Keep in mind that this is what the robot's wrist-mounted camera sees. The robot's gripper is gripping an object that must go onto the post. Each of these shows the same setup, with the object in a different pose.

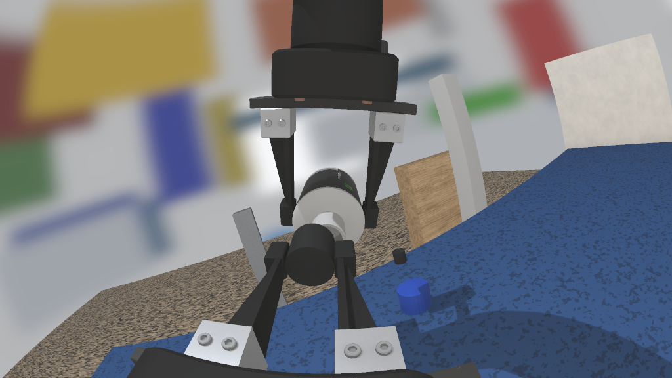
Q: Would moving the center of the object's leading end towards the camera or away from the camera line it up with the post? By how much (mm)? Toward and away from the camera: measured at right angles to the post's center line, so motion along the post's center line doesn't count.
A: 1.2 mm towards
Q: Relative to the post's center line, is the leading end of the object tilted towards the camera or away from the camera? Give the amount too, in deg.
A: 1.6 deg towards
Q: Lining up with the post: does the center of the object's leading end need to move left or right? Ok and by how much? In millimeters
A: 7.5 mm right
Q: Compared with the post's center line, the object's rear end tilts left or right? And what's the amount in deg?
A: 0.3 deg right
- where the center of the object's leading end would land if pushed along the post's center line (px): [313, 240]

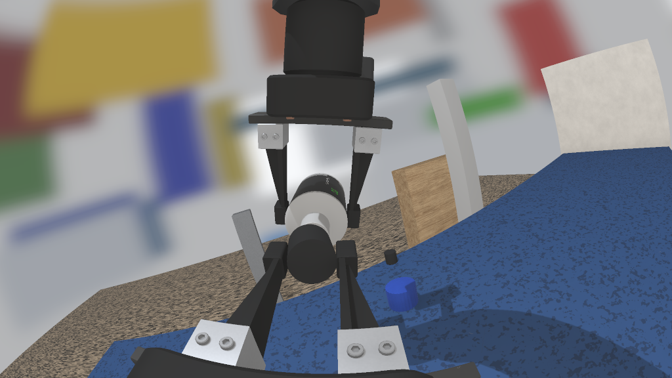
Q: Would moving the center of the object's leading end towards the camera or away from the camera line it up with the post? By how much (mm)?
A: 7.2 mm away
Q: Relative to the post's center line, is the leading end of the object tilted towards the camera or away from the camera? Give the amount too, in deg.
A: 9.5 deg away
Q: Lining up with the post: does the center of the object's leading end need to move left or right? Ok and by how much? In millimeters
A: 1.5 mm right
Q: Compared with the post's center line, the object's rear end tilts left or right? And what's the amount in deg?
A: 7.2 deg right
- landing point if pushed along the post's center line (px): [312, 226]

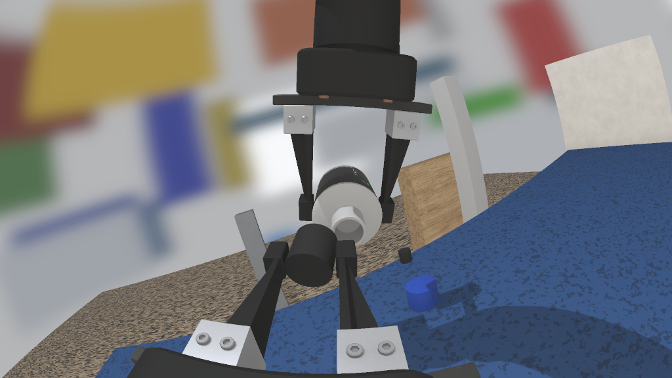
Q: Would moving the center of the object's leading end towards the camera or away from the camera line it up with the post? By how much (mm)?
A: 1.2 mm towards
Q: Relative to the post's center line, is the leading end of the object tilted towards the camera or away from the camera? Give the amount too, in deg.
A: 11.2 deg towards
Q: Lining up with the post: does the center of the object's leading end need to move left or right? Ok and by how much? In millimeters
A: 17.9 mm right
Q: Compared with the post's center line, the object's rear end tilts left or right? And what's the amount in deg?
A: 6.4 deg left
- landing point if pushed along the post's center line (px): [317, 233]

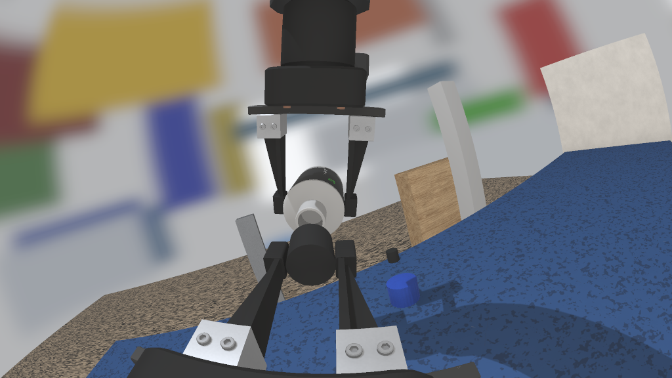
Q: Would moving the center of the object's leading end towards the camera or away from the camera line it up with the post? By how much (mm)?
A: 1.1 mm away
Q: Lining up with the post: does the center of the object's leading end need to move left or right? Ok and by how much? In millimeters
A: 3.6 mm left
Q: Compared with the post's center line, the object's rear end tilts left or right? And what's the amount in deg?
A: 5.3 deg right
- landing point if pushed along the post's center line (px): [315, 221]

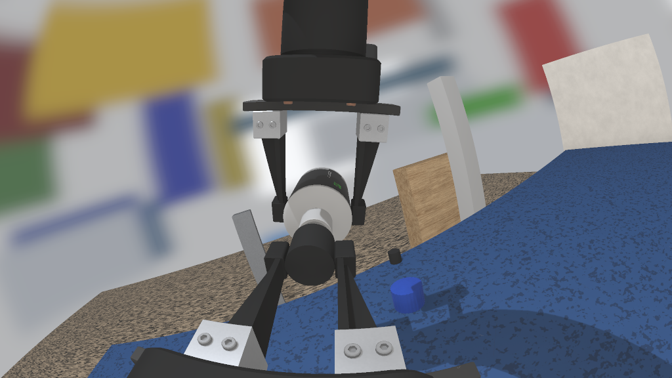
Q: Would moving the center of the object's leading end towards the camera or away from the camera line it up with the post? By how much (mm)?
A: 0.0 mm
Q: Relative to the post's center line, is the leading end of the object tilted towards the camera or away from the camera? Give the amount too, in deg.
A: 0.0 deg
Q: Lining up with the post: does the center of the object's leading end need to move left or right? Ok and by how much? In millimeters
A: 0.0 mm
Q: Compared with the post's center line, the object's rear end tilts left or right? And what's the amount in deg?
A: 0.0 deg
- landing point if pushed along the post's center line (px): [314, 234]

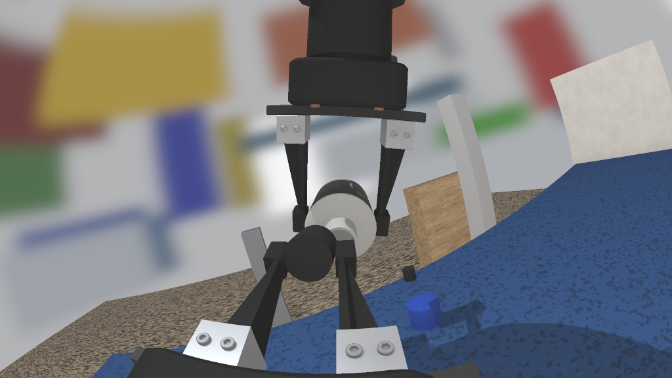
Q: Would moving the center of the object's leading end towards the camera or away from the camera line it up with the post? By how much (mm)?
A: 2.4 mm towards
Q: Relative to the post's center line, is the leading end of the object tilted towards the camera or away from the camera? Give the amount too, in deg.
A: 8.5 deg away
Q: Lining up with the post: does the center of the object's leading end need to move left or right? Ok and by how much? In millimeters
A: 12.5 mm right
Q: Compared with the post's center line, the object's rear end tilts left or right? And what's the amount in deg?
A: 5.5 deg left
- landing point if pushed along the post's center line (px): [316, 243]

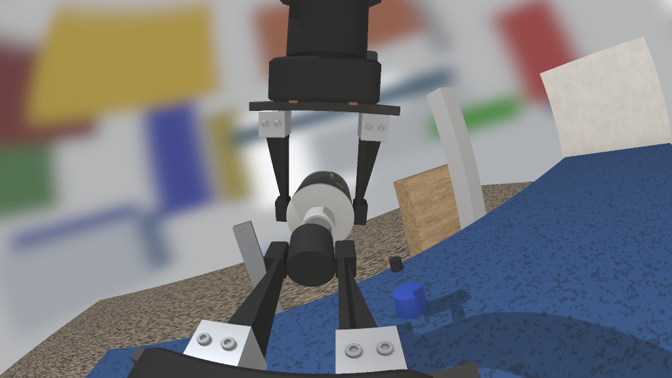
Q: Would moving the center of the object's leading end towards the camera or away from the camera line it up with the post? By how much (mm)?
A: 1.5 mm towards
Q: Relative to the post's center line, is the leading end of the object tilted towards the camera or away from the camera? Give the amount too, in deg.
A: 9.2 deg towards
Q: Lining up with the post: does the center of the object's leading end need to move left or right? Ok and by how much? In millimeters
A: 2.2 mm right
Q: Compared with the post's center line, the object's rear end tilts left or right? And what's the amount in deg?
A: 5.9 deg right
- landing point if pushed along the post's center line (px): [313, 232]

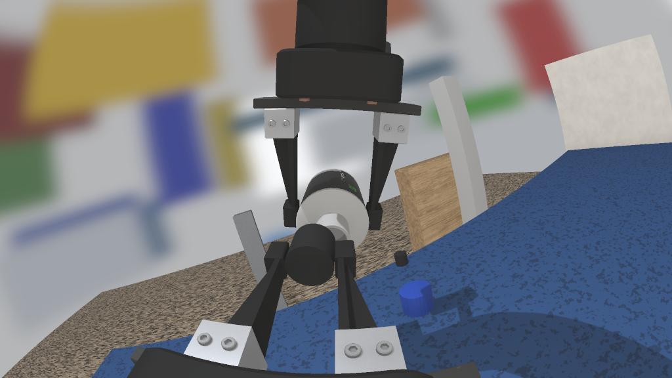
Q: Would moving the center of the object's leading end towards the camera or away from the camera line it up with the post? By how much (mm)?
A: 1.3 mm towards
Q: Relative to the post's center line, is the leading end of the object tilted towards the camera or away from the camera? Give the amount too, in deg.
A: 1.2 deg towards
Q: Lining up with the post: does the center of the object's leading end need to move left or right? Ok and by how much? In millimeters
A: 9.4 mm right
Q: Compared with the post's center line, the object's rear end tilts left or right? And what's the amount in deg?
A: 1.8 deg left
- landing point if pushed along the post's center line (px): [314, 241]
